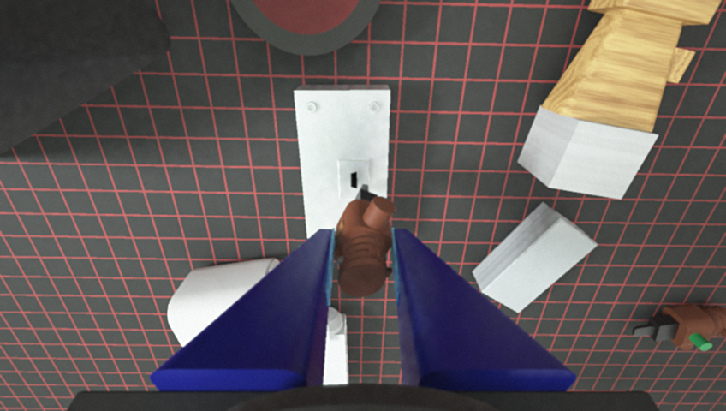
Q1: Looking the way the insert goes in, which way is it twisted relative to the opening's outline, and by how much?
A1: Clockwise, 24°
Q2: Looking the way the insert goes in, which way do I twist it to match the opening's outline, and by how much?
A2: Counterclockwise, 24°
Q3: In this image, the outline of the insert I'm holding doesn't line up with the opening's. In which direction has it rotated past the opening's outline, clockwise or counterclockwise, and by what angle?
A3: Clockwise, 24°.
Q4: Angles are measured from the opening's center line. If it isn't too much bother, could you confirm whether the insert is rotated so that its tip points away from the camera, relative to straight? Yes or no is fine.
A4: No
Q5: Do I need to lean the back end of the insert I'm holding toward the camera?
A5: Yes.
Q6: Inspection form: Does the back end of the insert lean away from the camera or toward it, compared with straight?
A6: The back end leans 11° away from the camera.
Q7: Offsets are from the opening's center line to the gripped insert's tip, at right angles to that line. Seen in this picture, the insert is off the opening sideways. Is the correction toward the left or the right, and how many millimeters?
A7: Toward the left, 3 mm
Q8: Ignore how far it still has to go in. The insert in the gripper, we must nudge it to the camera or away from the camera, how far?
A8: To the camera, 2 mm.
